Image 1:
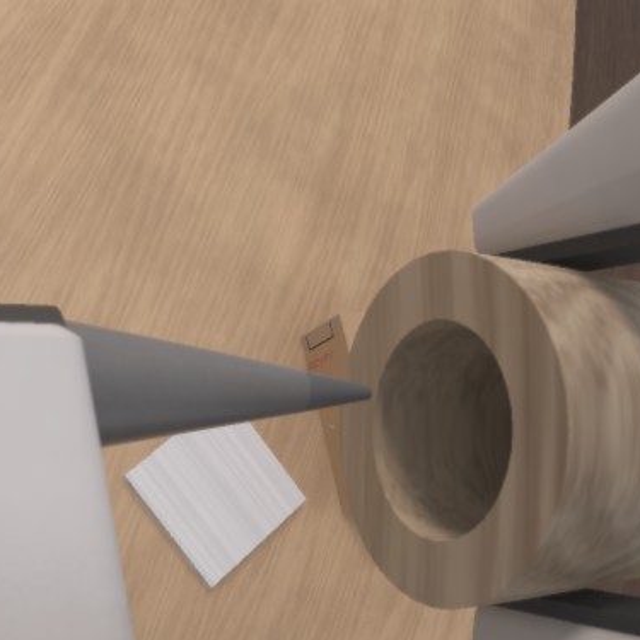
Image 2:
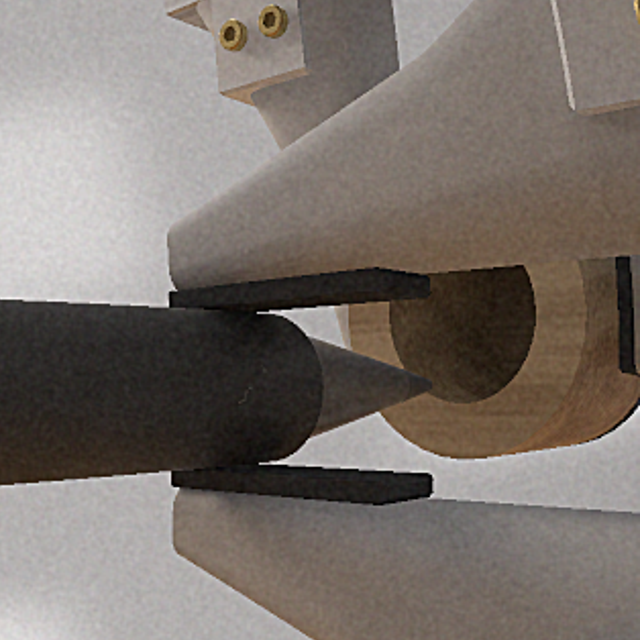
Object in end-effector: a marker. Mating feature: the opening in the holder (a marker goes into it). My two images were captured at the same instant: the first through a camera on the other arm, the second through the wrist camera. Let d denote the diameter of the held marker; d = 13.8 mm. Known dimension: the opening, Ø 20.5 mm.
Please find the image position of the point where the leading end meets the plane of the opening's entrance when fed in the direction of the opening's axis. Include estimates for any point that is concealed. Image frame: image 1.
(384, 393)
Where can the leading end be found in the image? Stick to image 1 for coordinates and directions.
(367, 393)
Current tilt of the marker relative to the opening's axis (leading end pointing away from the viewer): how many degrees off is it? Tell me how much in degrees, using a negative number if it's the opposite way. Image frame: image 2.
0
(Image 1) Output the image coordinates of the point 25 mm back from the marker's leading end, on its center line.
(131, 388)
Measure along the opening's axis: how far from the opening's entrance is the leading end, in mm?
2.1 mm
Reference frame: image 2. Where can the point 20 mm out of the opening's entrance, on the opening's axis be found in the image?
(373, 304)
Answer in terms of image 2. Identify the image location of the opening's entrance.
(459, 313)
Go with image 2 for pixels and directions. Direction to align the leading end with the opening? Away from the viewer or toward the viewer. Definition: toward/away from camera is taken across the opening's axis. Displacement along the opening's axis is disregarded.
toward
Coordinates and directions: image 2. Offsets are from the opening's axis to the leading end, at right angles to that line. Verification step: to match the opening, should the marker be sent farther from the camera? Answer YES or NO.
NO
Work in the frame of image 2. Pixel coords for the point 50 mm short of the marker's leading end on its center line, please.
(135, 389)
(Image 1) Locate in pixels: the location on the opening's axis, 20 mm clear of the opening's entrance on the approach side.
(247, 430)
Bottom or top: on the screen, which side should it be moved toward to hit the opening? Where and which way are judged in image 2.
top
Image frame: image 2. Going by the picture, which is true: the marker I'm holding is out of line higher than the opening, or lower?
lower
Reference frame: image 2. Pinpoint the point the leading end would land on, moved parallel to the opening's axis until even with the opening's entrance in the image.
(436, 385)
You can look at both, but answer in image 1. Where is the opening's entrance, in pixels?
(436, 430)
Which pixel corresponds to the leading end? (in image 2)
(427, 385)
